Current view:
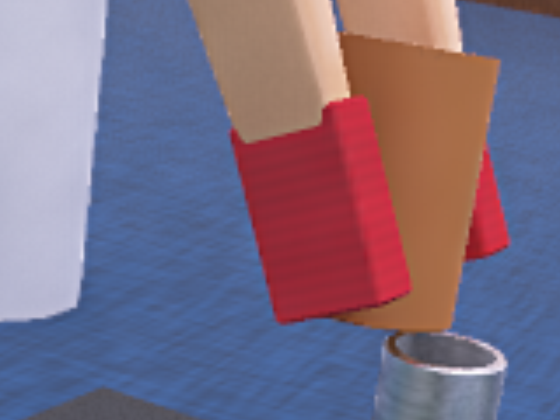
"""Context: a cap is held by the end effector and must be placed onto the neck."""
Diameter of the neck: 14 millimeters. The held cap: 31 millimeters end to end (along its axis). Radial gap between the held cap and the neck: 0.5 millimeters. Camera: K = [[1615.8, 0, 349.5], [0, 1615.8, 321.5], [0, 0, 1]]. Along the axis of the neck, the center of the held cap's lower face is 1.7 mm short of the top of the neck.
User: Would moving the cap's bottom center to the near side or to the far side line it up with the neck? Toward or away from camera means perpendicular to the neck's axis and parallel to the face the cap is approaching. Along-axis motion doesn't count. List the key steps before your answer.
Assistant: Bottom at (369, 313), neck at (445, 350)
Gap along the axis ≈ 1.7 mm
Pushed straight on, it lands at (367, 327)
Its miss has a component of 9.9 px to the far side
Scale that way ≈ 2.66 px/mm
Offset = 9.9 / 2.66 = 3.7 mm
=> Near side

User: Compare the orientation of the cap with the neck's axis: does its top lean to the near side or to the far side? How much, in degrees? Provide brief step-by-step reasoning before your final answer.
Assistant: If it were straight, the cap would be seen about 73° from end-on
It's seen about 80° from end-on
Its top leans 80 - 73 = 7° to the far side, so its bottom points to the near side
=> Far side, 7 degrees

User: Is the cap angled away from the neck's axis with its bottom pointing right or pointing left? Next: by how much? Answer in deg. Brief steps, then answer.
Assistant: Bottom at (369, 313)
30 mm back along its center line: (415, 51)
If it were straight, that would be at (409, 52)
The difference has a component of 4.1 px right
At about 9.09 px/mm, that's 4.1 / 9.09 = 0.5 mm
Its top leans asin(0.5 / 30) = 1° that way, so its bottom points left
=> Left, 1 degree

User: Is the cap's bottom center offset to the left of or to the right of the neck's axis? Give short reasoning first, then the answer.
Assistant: Bottom at (369, 313), neck at (445, 350)
Gap along the axis ≈ 1.7 mm
Pushed straight on, it lands at (367, 327)
Its miss has a component of 81.4 px left
Scale that way ≈ 8.82 px/mm
Offset = 81.4 / 8.82 = 9.2 mm
=> Left

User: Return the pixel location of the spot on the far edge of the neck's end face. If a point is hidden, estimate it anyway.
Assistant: (447, 332)

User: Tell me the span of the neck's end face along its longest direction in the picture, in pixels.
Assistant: 124 px

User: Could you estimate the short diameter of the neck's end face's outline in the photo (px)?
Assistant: 38 px

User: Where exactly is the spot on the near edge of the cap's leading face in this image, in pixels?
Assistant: (364, 327)

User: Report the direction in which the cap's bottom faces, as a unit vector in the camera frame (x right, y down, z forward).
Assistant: [-0.17, 0.97, 0.17]

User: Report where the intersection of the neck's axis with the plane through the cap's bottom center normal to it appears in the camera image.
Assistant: (448, 336)
